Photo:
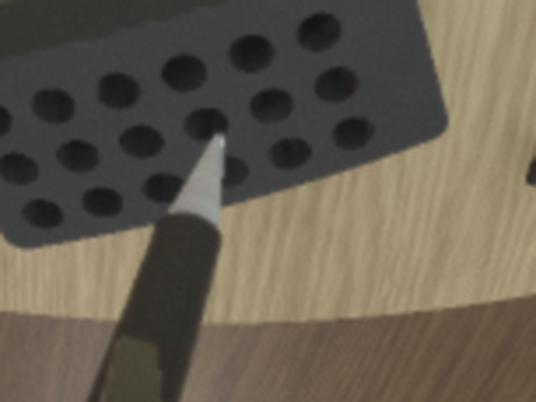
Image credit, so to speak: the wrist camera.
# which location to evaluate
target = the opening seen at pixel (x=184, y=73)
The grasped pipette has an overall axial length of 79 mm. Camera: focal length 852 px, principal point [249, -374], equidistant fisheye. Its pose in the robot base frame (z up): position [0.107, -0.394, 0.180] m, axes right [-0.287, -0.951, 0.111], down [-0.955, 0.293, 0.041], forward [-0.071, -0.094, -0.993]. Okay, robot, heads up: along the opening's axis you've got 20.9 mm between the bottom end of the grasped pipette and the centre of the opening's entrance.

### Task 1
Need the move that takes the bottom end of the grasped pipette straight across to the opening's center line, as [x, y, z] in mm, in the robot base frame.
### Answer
[2.1, 4.5, 0.0]
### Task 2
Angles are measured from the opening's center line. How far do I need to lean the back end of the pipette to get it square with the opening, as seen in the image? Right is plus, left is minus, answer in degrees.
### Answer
13°
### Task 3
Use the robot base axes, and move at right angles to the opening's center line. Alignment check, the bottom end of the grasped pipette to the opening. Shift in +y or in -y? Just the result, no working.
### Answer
+y
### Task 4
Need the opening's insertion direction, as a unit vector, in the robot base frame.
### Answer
[0.00, 0.00, -1.00]
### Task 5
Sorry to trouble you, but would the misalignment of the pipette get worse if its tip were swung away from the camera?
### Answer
Yes
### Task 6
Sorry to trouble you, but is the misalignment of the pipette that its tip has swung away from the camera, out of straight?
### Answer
Yes
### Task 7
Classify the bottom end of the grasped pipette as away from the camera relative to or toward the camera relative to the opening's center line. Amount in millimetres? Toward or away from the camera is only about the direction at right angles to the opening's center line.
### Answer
away, 1 mm
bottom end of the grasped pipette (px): [218, 138]
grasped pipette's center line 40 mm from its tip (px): [171, 289]
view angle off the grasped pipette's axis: 34°
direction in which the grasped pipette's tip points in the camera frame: [0.12, 0.02, 0.99]
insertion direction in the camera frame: [-0.11, -0.04, 0.99]
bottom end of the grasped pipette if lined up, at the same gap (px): [189, 136]
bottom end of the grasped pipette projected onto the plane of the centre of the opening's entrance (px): [210, 75]
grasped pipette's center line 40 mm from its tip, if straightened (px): [243, 303]
